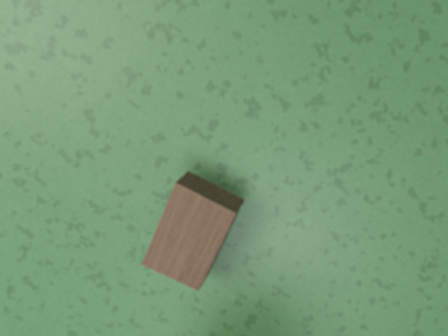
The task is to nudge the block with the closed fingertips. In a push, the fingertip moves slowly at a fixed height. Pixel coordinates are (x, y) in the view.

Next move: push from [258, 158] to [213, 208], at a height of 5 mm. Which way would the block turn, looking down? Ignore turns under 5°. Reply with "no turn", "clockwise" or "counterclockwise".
no turn
